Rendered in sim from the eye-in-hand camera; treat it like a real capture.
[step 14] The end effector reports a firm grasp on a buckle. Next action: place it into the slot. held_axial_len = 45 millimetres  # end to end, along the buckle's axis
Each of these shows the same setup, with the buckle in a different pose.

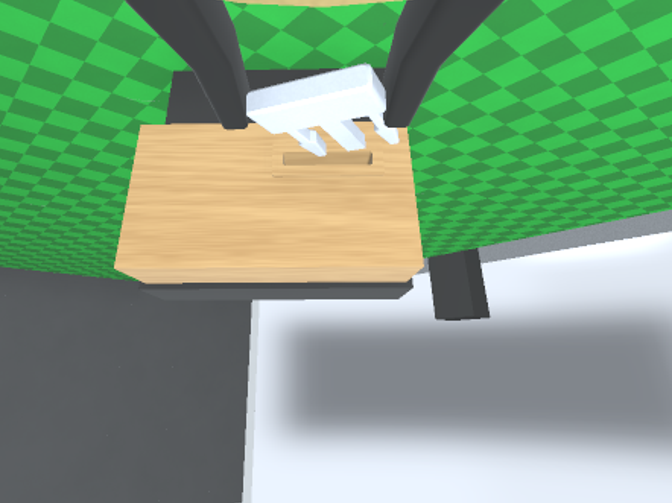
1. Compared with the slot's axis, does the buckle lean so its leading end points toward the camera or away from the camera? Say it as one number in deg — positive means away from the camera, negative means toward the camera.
10
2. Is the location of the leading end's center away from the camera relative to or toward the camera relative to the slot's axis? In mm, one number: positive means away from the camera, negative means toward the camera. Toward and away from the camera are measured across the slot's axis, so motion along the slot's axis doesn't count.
1.5

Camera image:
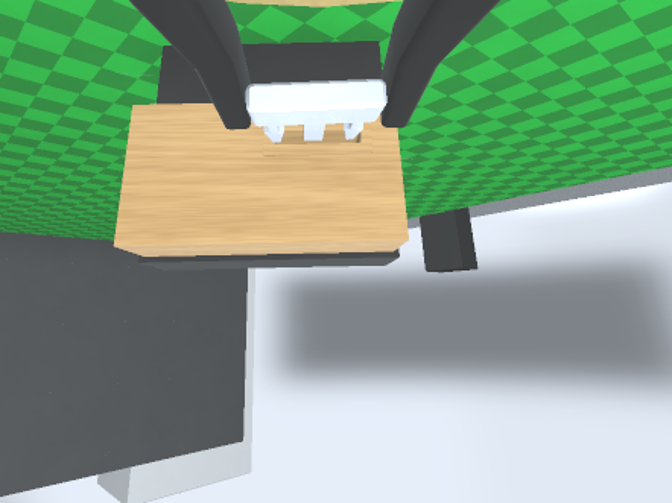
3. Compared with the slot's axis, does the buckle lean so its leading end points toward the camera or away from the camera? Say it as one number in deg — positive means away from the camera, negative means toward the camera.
9
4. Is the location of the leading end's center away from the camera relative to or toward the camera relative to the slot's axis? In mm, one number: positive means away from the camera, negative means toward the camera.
-3.3
